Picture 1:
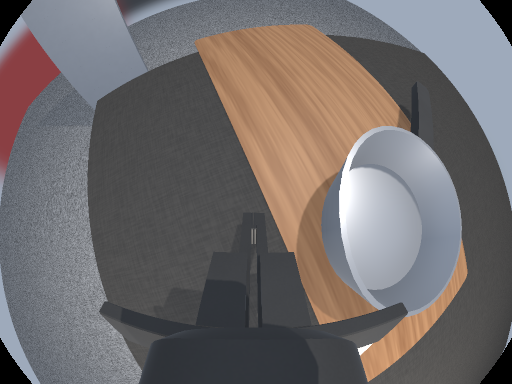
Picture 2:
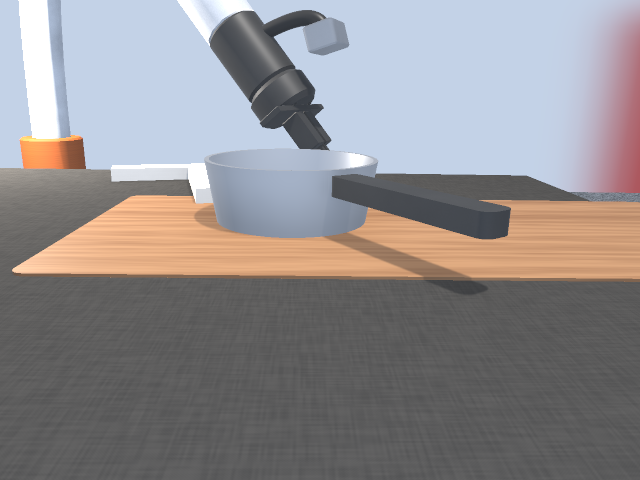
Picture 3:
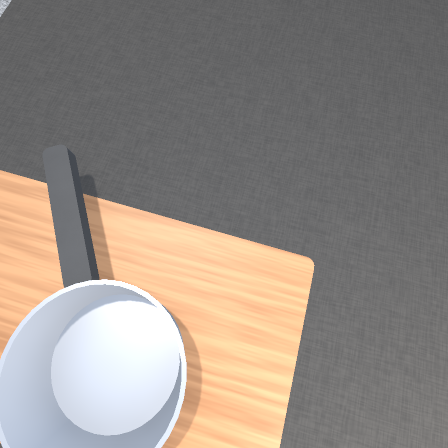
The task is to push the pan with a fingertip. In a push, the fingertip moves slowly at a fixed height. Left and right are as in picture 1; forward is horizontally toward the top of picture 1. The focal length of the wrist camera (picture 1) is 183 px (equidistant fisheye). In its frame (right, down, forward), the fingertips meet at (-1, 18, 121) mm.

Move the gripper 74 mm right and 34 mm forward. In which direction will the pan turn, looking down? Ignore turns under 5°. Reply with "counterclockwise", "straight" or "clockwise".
clockwise

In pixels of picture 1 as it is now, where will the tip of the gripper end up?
(348, 173)
